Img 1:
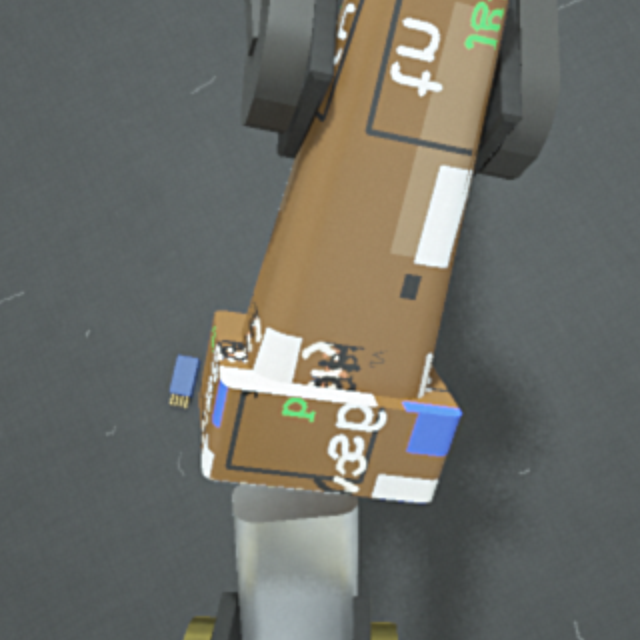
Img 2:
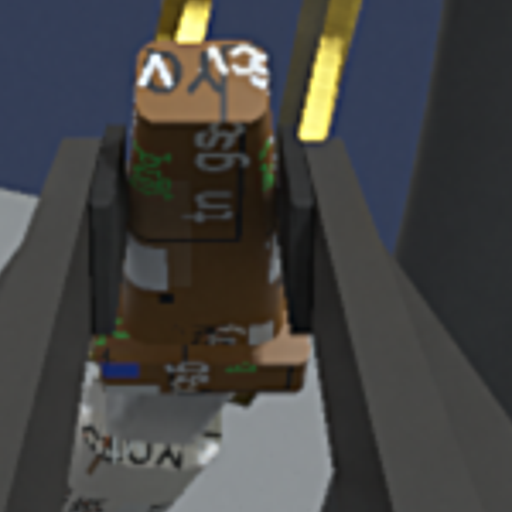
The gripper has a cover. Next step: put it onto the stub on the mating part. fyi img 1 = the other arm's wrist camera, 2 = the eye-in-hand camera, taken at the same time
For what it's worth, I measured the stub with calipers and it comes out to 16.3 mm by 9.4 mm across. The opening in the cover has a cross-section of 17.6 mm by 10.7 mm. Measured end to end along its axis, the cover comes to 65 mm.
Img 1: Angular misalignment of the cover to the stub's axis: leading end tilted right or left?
left
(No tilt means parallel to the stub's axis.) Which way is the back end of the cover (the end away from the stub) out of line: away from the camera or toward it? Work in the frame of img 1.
Away from the camera
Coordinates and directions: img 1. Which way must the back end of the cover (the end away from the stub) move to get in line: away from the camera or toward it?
Toward it
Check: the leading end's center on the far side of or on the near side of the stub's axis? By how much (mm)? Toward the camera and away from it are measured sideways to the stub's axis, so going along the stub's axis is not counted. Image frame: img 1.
far side, 0.7 mm
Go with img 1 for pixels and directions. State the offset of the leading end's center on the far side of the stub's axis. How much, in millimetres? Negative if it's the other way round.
0.7
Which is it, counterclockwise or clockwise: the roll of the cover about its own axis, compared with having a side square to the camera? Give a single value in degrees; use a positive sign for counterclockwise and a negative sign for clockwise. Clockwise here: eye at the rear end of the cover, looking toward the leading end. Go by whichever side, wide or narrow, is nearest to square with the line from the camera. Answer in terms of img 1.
16
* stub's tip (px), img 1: (294, 497)
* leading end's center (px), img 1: (308, 445)
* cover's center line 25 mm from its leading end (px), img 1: (357, 262)
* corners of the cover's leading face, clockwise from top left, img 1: (198, 391), (392, 417), (434, 505), (202, 480)
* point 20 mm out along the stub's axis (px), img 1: (290, 361)
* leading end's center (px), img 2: (202, 323)
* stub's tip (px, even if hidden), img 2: (204, 341)
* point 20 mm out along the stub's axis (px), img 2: (240, 288)
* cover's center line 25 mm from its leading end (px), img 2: (202, 248)
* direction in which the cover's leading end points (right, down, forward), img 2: [0.00, 0.47, 0.88]
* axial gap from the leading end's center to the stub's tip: 7.6 mm
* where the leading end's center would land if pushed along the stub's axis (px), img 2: (190, 342)
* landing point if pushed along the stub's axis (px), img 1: (309, 493)
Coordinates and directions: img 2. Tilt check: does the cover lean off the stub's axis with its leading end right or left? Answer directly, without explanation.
right
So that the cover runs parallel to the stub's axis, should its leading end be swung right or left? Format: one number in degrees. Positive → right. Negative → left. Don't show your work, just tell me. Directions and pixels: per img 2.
-14
